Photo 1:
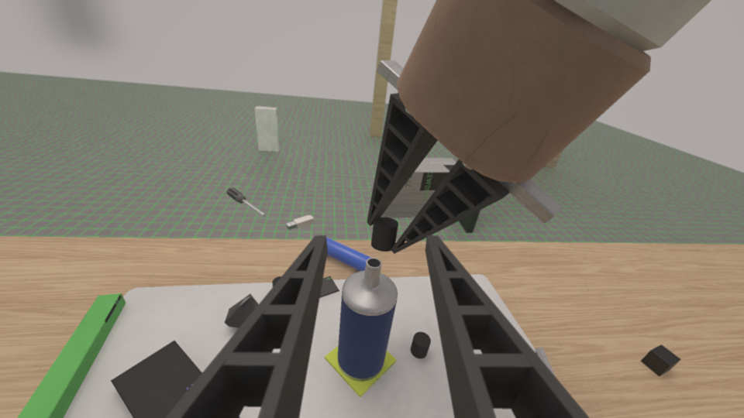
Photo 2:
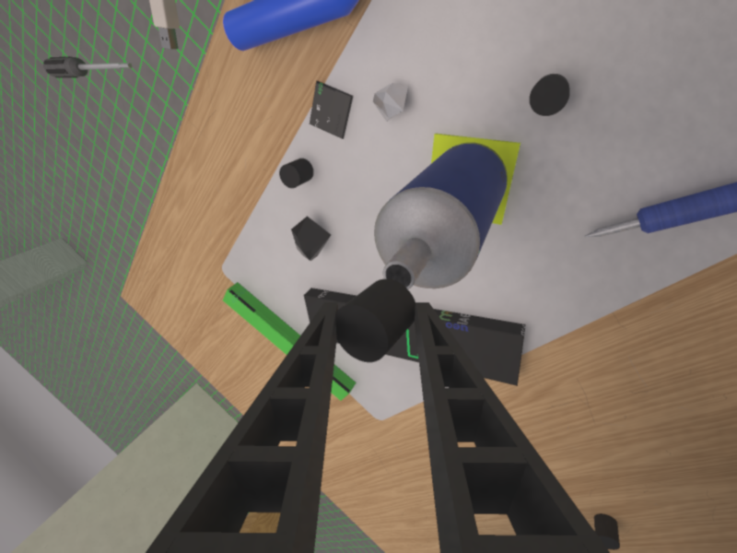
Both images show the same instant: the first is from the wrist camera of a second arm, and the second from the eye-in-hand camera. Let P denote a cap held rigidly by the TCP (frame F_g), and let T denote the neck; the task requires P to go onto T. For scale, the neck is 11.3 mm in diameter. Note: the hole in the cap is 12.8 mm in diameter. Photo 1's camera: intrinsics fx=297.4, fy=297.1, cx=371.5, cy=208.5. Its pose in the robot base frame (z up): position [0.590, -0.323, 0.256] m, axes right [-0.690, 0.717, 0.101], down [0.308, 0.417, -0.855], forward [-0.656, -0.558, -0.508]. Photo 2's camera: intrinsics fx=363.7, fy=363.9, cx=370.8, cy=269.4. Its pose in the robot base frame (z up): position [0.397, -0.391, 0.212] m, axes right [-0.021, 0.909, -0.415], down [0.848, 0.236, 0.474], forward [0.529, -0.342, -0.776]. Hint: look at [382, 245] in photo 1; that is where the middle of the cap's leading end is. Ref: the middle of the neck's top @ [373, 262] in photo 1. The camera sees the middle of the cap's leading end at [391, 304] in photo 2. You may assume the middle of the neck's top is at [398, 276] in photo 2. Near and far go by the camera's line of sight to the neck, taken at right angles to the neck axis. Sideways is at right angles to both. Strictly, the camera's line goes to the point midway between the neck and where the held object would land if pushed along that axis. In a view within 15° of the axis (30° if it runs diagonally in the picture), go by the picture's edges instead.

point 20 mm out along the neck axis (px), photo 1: [377, 240]
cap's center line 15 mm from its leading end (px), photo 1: [385, 225]
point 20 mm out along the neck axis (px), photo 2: [373, 310]
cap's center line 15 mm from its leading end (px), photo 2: [364, 329]
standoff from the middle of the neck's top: 17.1 mm
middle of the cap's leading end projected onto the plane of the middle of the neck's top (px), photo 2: [411, 275]
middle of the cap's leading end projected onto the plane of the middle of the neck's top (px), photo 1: [380, 264]
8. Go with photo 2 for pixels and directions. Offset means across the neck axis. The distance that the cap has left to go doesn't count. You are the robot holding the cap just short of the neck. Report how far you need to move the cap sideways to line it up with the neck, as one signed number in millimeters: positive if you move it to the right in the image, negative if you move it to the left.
-3.3 mm
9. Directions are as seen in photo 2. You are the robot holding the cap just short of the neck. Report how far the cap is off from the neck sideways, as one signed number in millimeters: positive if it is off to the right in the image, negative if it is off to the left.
+3.3 mm
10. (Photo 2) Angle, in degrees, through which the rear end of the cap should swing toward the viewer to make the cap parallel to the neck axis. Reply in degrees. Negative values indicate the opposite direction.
-3.3
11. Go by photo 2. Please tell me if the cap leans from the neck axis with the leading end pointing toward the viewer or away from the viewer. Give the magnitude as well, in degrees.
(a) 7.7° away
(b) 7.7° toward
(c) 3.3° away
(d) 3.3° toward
c
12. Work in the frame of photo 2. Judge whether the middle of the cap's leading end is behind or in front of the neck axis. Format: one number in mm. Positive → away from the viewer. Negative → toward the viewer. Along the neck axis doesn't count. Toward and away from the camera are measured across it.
-3.3
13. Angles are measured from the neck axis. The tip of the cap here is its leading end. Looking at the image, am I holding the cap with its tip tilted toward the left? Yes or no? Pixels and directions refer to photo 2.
No
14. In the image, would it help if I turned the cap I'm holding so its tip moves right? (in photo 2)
No
